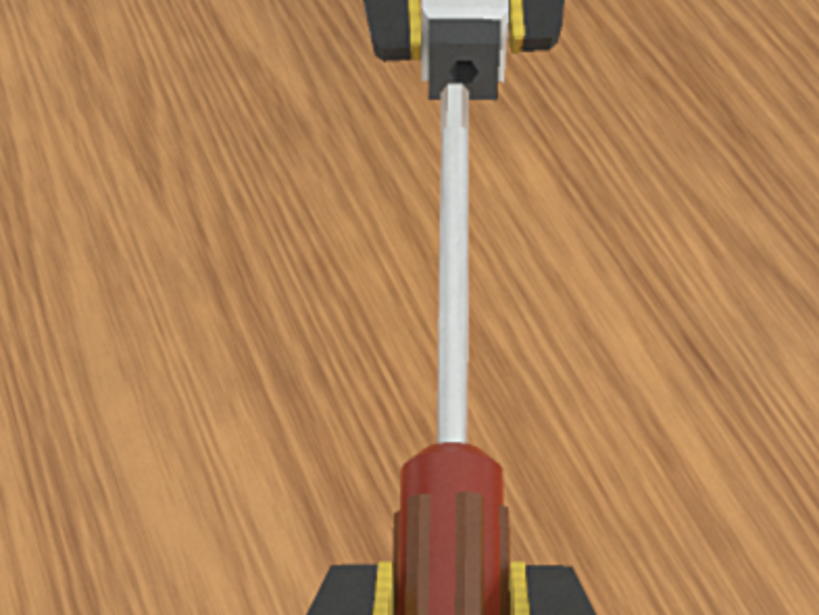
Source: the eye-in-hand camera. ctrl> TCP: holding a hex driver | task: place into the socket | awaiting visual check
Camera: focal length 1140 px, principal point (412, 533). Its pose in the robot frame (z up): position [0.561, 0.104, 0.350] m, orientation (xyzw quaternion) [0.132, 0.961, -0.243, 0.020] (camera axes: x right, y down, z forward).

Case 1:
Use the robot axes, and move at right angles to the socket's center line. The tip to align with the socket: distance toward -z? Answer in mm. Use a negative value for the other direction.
0.3

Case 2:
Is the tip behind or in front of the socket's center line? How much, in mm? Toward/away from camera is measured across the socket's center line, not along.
in front, 0.2 mm

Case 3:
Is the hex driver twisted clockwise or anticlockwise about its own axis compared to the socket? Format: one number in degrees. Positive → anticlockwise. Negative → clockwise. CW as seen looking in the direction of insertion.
3

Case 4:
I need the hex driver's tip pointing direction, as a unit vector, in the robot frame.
[-0.28, -0.95, 0.13]

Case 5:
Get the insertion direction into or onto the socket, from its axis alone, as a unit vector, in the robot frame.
[-0.26, -0.96, -0.12]

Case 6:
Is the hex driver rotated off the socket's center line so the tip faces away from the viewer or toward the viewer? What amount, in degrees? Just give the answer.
toward, 14°

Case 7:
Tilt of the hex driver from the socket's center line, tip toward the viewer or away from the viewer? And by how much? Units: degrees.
toward, 14°

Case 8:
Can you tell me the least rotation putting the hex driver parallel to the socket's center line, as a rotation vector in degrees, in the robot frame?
[14, -4, 1]

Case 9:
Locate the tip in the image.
(455, 91)

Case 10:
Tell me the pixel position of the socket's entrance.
(463, 72)

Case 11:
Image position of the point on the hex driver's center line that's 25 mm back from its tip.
(454, 204)

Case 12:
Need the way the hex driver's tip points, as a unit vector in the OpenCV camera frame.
[0.02, -0.94, 0.34]

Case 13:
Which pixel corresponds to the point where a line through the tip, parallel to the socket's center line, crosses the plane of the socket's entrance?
(455, 71)

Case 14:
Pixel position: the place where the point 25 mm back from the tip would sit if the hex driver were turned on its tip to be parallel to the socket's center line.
(454, 178)

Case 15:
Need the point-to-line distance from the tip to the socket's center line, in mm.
1.6 mm
